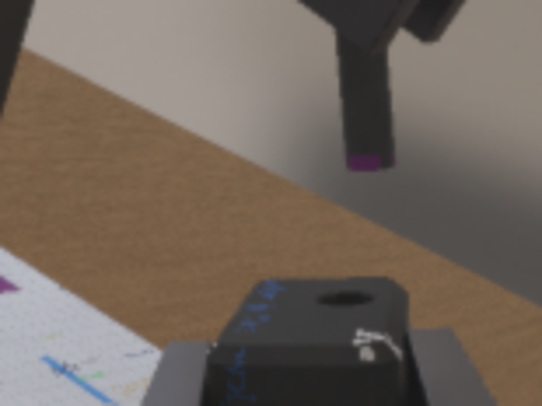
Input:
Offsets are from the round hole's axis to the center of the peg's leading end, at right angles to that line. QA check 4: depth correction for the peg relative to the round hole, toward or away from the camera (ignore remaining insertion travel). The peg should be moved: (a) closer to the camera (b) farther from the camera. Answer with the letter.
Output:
a
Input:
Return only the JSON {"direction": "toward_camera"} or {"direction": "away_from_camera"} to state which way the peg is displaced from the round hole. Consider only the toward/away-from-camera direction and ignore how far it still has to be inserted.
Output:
{"direction": "away_from_camera"}
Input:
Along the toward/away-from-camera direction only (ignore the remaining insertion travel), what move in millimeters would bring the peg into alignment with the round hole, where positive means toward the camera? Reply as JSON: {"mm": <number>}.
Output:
{"mm": 6.6}
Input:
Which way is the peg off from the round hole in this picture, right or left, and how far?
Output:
Right, 4.2 mm
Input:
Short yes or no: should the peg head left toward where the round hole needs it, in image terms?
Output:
Yes
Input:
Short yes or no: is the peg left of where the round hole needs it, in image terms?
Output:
No
